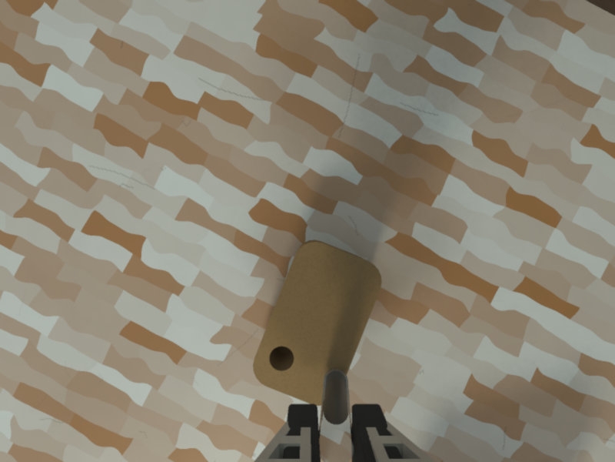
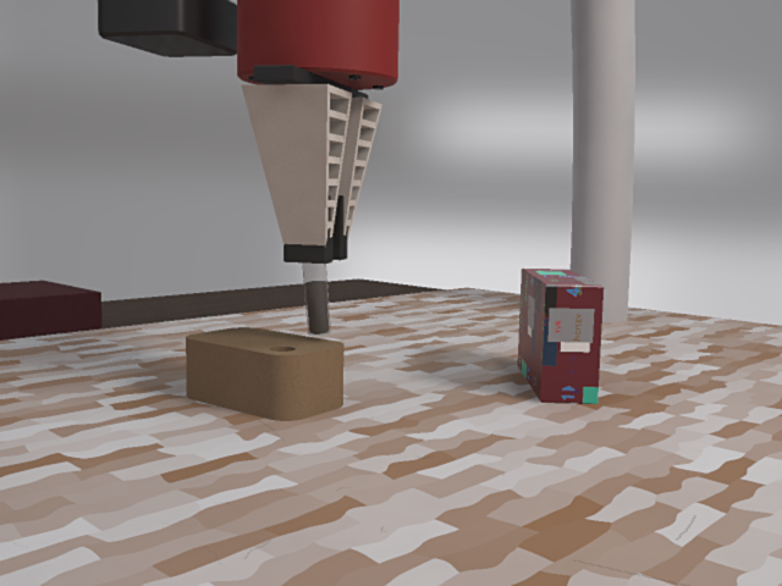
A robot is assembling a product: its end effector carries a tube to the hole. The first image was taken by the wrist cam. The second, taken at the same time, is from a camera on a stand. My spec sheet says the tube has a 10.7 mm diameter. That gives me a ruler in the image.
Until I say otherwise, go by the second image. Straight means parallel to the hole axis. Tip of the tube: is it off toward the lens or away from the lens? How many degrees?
Away from the lens, 5°
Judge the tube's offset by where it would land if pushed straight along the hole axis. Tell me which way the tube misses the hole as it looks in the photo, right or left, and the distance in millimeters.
Right, 16 millimeters
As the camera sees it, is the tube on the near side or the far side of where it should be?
the far side
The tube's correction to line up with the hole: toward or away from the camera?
Toward
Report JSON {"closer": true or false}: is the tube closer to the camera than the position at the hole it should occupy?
{"closer": false}
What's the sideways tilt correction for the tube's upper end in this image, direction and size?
Right, 5°
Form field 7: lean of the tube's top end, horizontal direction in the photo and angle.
Left, 5°
